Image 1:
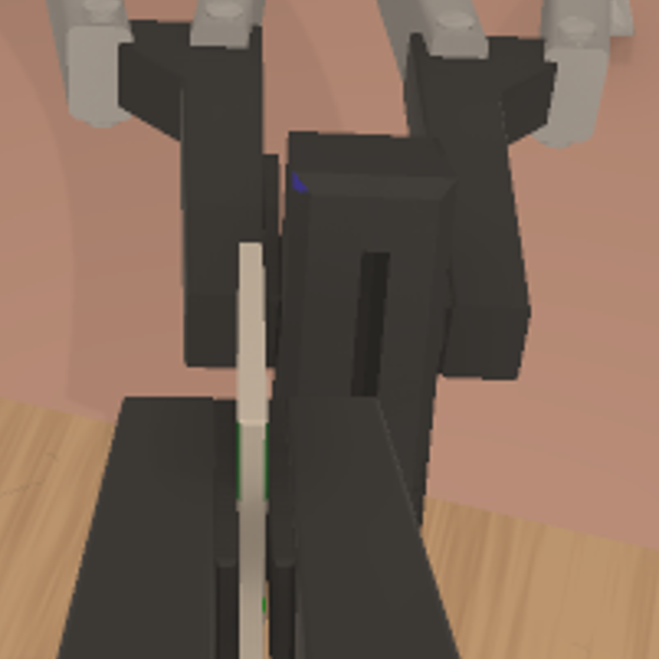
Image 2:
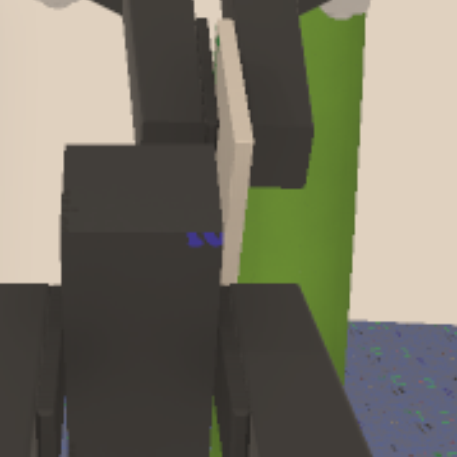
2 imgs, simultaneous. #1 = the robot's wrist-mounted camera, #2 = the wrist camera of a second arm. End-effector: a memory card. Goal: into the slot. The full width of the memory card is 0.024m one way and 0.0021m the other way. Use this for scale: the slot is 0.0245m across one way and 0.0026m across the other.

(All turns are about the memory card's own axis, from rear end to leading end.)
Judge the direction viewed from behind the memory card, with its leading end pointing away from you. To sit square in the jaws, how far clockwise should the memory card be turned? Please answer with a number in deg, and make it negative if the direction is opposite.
0
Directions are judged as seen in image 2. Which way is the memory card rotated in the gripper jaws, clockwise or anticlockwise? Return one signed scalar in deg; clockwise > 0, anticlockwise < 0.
0
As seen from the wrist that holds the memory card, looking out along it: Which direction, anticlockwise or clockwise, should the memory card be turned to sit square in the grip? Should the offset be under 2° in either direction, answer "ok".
ok
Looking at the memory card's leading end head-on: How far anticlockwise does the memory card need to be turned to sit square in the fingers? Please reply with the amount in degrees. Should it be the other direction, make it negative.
0
